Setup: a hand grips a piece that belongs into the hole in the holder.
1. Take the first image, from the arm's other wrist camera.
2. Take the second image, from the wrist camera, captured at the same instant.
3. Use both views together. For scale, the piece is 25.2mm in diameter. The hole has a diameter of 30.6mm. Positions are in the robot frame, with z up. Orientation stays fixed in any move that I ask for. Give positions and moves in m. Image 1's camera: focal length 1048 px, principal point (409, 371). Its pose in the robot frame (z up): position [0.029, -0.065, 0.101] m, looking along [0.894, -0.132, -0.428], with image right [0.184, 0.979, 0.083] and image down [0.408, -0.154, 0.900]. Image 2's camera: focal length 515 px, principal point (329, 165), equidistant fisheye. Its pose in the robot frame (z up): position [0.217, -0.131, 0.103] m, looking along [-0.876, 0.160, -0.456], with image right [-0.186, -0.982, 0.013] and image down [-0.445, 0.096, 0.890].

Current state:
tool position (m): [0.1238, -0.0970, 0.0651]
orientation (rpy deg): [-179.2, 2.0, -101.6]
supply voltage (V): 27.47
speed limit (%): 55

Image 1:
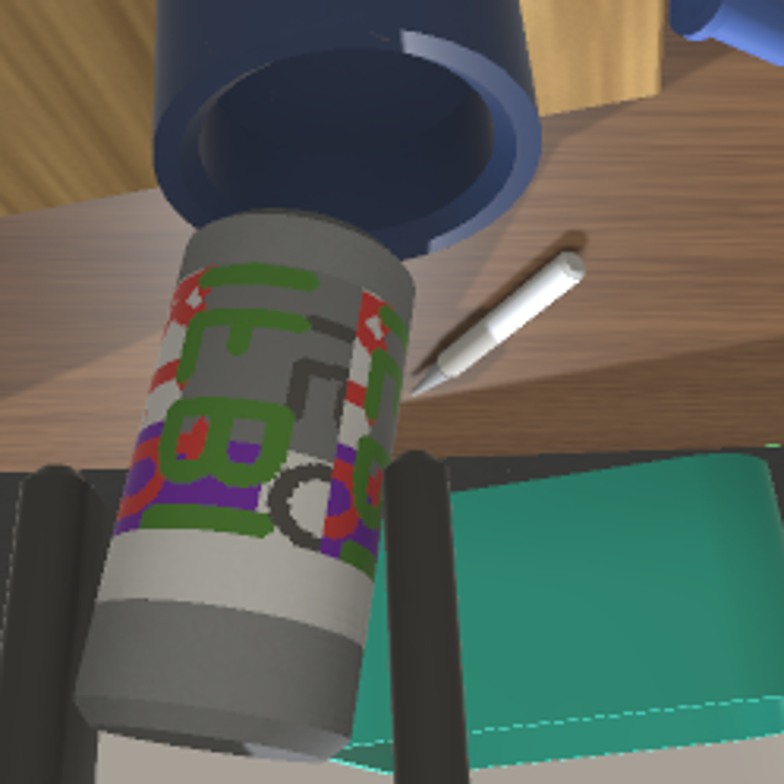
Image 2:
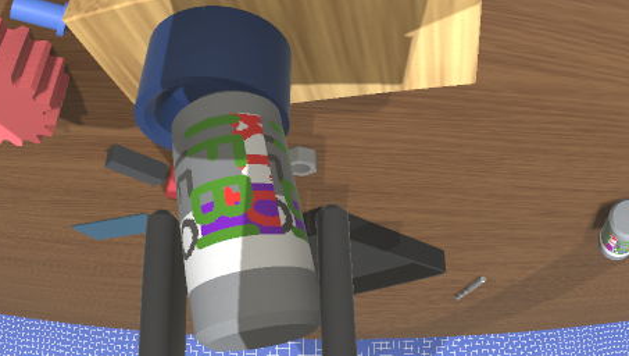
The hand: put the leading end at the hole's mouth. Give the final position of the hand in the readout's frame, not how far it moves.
[0.1153, -0.0894, 0.0601]

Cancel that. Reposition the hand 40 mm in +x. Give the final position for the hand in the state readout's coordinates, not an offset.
[0.1638, -0.0970, 0.0651]
